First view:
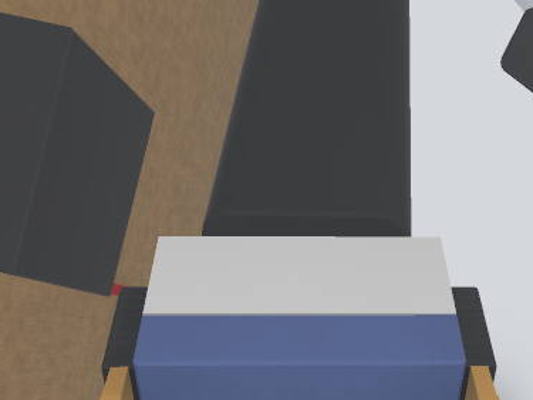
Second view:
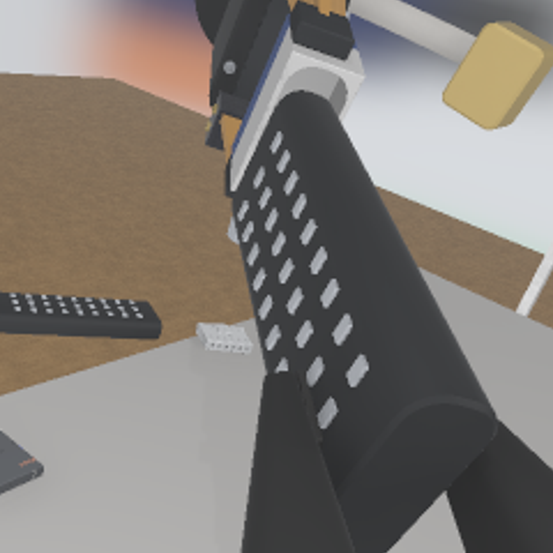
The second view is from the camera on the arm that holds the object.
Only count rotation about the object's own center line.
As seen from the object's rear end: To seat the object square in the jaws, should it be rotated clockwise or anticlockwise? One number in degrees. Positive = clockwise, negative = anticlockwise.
-19
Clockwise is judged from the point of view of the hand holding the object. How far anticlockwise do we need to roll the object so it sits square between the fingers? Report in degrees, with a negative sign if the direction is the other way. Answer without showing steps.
19
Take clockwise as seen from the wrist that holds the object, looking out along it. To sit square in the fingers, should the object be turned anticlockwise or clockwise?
Anticlockwise
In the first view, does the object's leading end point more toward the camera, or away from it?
Toward
